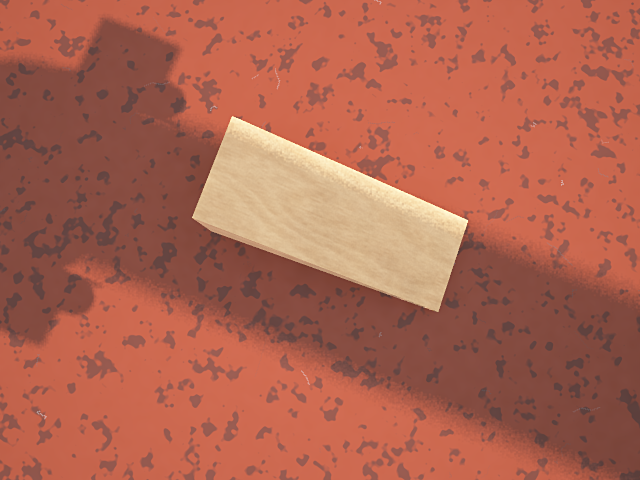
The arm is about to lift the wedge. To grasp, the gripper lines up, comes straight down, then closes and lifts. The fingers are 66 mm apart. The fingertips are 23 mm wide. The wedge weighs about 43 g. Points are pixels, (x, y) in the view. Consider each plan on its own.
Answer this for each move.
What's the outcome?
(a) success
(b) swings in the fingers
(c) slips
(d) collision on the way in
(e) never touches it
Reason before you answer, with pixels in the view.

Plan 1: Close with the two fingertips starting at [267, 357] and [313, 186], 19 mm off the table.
Way in: a finger hits the wedge at [284, 173].
Answer: d

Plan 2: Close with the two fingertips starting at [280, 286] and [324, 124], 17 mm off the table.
Way in: clear.
The fingers overlap it by 10 mm from their tips.
Width at the pads: 40 mm
Once gripped, the pads press on it head-on.
Weight: about 43 g
Center of mass: [307, 210], 3 mm horizontally from the middle of where it's gripped
The pads can hold that.
Answer: a

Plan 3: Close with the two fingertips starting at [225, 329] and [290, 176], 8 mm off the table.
Way in: a finger hits the wedge at [258, 150].
Answer: d

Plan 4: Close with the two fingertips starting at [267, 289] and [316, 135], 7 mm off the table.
Way in: clear.
The fingers overlap it by 22 mm from their tips.
Width at the pads: 40 mm
Once gripped, the pads press on it head-on.
Weight: about 43 g
Center of mass: [307, 210], 7 mm horizontally from the middle of where it's gripped
The pads can hold that.
Answer: a

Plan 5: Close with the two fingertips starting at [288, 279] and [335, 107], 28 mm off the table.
Way in: clear.
Between the pads: nothing. They close 2 mm short of it.
Answer: e

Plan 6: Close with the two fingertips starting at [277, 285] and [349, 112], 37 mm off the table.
Way in: clear.
Between the pads: nothing. They close 12 mm short of it.
Answer: e
